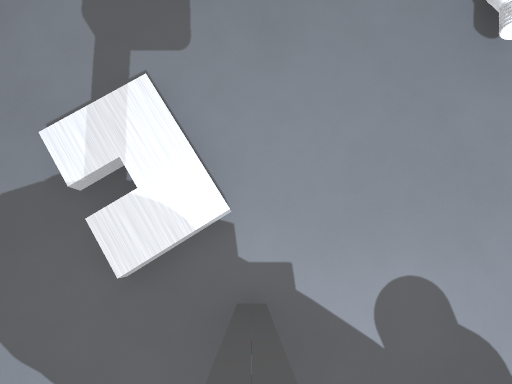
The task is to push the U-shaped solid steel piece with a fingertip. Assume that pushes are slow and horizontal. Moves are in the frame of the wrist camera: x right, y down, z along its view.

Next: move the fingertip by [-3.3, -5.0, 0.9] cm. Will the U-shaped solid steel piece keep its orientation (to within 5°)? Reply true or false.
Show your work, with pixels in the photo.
The push goes from [251, 311] to [179, 194].
In the photo, it goes mostly up.
The center of mass is at [139, 170].
The push's line passes right of the center of mass.
Pushing up, right of the center of mass, turns it counterclockwise.
Answer: false

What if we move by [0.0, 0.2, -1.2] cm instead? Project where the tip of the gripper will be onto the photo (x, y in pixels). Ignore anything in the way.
[251, 329]

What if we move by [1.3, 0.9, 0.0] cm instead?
[280, 332]

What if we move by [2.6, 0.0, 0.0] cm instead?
[311, 311]

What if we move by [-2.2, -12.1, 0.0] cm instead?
[201, 30]

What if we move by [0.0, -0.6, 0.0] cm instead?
[251, 297]
